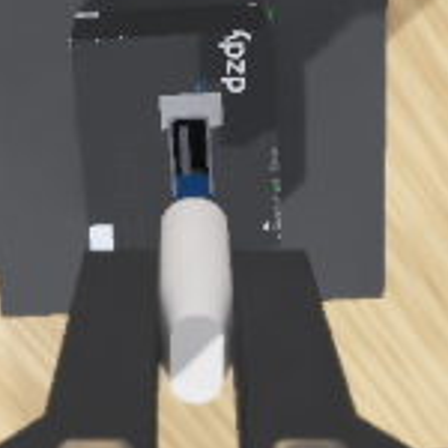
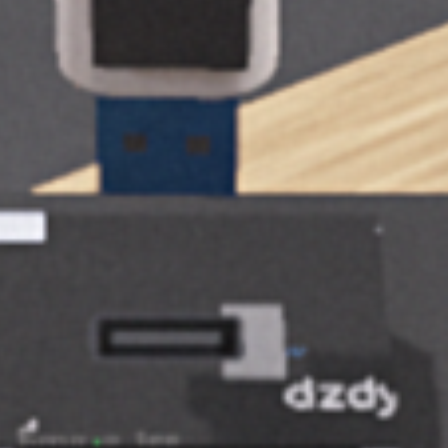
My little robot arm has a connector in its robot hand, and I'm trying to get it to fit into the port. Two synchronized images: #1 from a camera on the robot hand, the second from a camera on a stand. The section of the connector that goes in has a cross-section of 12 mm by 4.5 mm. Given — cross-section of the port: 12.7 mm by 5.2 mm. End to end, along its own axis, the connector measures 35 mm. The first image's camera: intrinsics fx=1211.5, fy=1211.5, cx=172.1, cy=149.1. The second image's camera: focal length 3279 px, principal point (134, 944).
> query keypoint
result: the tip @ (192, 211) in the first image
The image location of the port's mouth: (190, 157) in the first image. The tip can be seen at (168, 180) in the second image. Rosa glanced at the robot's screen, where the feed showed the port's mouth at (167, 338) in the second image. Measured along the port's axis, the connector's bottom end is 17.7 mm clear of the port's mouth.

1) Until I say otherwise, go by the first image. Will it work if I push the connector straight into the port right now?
Not yet. Turn the connector 4° anticlockwise, as seen from its rear end. Then slide it straight in.
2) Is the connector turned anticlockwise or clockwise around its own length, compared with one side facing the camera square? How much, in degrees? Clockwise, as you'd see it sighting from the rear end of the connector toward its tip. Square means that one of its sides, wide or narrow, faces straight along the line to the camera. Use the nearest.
clockwise, 2°
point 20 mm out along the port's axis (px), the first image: (192, 217)
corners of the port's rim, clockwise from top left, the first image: (171, 120), (205, 118), (209, 193), (176, 195)
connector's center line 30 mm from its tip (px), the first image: (196, 334)
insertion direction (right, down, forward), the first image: [0.00, -0.41, 0.91]
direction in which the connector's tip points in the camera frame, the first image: [0.00, -0.44, 0.90]
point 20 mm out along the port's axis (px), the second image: (172, 159)
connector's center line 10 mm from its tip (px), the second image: (167, 84)
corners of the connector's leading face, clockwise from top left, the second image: (99, 162), (239, 164), (237, 199), (96, 196)
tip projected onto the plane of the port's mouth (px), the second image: (163, 337)
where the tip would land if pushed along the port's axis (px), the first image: (190, 159)
